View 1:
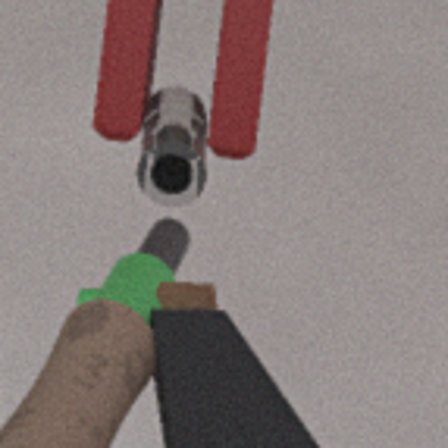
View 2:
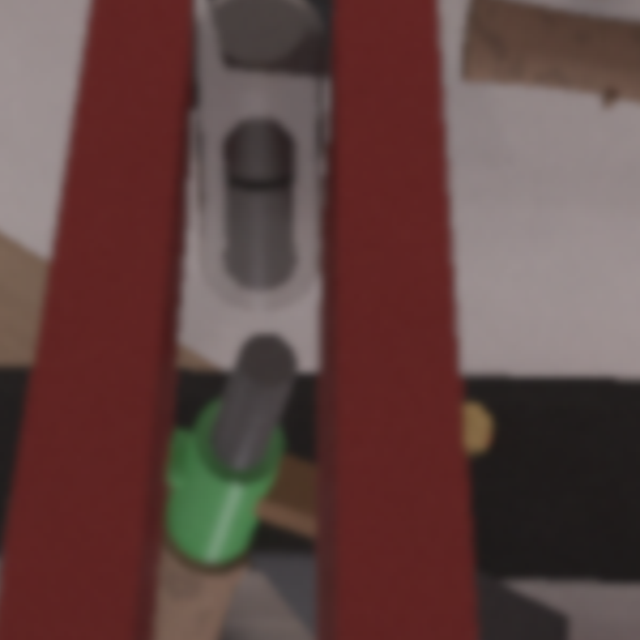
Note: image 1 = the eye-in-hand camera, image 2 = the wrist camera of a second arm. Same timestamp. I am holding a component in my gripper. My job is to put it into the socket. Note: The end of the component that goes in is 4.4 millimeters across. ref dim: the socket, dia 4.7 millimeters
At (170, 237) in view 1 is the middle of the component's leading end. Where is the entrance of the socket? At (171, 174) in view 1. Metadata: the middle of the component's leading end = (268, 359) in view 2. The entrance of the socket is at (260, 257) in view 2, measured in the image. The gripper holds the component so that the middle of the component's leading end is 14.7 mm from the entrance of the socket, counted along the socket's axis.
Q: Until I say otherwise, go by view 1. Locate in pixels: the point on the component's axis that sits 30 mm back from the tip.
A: (92, 377)

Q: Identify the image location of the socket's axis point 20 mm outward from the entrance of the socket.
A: (166, 243)

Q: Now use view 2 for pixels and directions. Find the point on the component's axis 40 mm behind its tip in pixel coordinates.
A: (179, 603)

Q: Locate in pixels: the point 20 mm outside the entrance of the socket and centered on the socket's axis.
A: (262, 419)

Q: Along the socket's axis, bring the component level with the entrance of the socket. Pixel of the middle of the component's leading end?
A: (267, 238)

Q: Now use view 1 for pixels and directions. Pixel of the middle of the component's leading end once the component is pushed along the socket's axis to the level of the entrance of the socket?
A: (173, 187)

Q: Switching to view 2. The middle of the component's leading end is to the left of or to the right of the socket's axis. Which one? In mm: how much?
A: 0 mm

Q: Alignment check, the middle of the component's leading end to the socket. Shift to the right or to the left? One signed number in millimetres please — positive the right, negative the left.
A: 0

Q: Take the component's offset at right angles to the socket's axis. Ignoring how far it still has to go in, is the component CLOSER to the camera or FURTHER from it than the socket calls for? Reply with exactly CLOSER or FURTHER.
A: FURTHER

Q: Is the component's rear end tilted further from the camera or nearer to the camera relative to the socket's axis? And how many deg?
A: Further, 2.5°

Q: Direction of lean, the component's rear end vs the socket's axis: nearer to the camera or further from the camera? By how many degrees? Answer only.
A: Further, 2.5°
